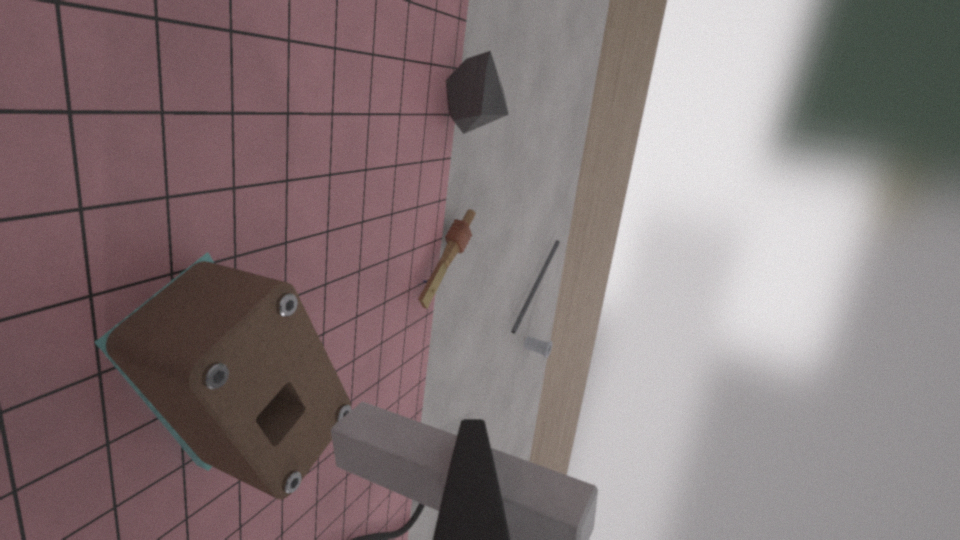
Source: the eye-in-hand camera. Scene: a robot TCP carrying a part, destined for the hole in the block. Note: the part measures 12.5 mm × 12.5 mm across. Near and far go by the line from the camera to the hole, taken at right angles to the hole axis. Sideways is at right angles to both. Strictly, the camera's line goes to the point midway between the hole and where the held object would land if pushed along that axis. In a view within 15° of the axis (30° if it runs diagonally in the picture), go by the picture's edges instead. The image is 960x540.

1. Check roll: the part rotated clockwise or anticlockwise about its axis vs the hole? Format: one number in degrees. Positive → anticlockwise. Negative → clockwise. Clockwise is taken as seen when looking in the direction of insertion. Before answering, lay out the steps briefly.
Across its leading end, its midline runs from x=333, y=446 to x=361, y=420
Matched to the hole, that would run from x=334, y=450 to x=360, y=415
So it's rolled about 18° clockwise
Answer: -18

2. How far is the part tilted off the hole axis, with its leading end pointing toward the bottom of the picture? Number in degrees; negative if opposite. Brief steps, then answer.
Leading end at x=348, y=432
50 mm back along its center line: x=529, y=505
If it were straight, that would be at x=529, y=505
The difference has a component of 0.0 px toward the top of the picture
At about 4.94 px/mm, that's 0.0 / 4.94 = 0.0 mm
Its back end leans asin(0.0 / 50) = 0° that way
Answer: 0

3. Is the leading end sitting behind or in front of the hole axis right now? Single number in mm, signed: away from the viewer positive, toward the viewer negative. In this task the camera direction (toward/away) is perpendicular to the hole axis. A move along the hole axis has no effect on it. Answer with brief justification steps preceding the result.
Leading end at x=348, y=432, hole at x=282, y=414
Gap along the axis ≈ 23.6 mm
Pushed straight in, it lands at x=280, y=405
Its miss has a component of 5.2 px toward the viewer
Scale that way ≈ 2.4 px/mm
Offset = 5.2 / 2.4 = 2.2 mm
Answer: -2.2
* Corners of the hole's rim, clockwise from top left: x=289, y=379, x=306, y=409, x=274, y=448, x=254, y=419
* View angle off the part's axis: 57°
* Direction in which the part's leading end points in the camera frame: [-0.88, -0.19, 0.43]
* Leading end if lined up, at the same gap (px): x=349, y=441
